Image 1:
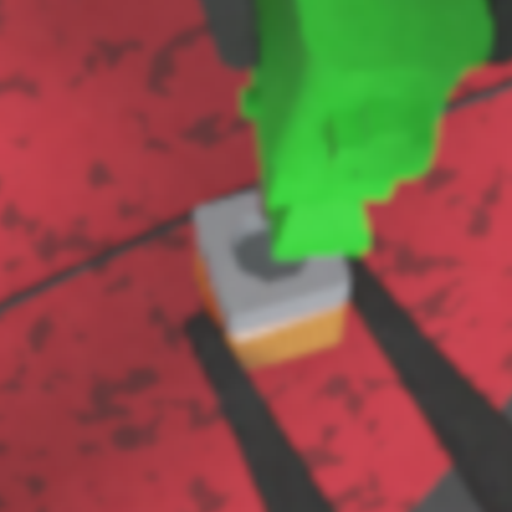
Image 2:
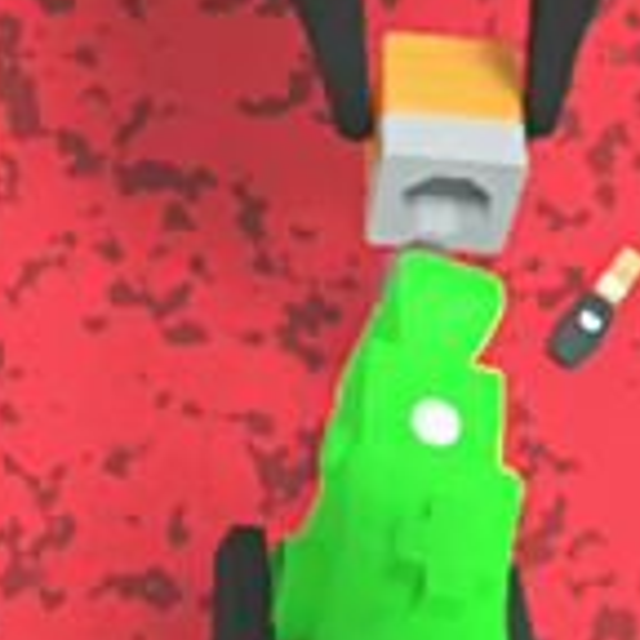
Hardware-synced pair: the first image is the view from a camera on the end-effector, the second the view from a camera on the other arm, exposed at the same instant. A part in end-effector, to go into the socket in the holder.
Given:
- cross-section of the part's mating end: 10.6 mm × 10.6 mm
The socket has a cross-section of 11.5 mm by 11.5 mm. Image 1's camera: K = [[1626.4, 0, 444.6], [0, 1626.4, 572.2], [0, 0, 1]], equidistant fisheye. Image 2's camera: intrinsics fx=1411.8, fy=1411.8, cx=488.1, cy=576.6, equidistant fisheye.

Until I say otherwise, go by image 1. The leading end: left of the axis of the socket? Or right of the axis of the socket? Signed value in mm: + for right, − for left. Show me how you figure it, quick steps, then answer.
Leading end at (292, 212), socket at (271, 245)
Gap along the axis ≈ 8.5 mm
Pushed straight in, it lands at (290, 239)
Its miss has a component of 18.4 px right
Scale that way ≈ 6.9 px/mm
Offset = 18.4 / 6.9 = 2.7 mm
Answer: 2.7

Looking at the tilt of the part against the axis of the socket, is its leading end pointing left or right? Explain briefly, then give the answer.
Leading end at (292, 212)
50 mm back along its center line: (357, 26)
If it were straight, that would be at (308, 13)
The difference has a component of 49.0 px right
At about 8.87 px/mm, that's 49.0 / 8.87 = 5.5 mm
Its back end leans asin(5.5 / 50) = 6° that way, so its leading end points left
Answer: left

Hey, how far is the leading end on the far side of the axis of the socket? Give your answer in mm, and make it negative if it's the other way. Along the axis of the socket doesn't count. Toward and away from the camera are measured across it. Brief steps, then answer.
Image 1: leading end at (292, 212), socket at (271, 245)
Image 2: leading end at (424, 255), socket at (445, 205)
Let g be the gap along the axis, d the offset away from image 1's camera, and s the offset to the right in image 1
s ≈ 2.7 mm
In image 1 it looks 4.7 mm out along the axis: 0.44 g + 0.9 d - 0.01 s = 4.7
In image 2 it looks 6.2 mm out along the axis: 0.77 g + 0.54 d - 0.34 s = 6.2
Solving: g = 8.5 mm, d = 1.1 mm
Answer: 1.1

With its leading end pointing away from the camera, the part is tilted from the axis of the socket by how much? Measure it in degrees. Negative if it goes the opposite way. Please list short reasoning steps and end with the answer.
Leading end at (292, 212)
50 mm back along its center line: (357, 26)
If it were straight, that would be at (308, 13)
The difference has a component of 8.5 px toward the camera
At about 7.22 px/mm, that's 8.5 / 7.22 = 1.2 mm
Its back end leans asin(1.2 / 50) = 1° that way, so its leading end points away from the camera
Answer: 1

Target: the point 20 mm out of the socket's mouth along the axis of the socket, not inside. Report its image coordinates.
(275, 179)

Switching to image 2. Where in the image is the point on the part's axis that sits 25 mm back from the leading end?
(410, 416)

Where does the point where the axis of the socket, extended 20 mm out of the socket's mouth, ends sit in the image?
(449, 331)

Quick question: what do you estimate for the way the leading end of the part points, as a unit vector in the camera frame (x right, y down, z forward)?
[0.04, -0.87, 0.48]

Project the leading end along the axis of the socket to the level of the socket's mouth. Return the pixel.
(423, 203)

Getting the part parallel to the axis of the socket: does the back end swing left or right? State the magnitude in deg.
5° right

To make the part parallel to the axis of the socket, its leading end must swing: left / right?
left
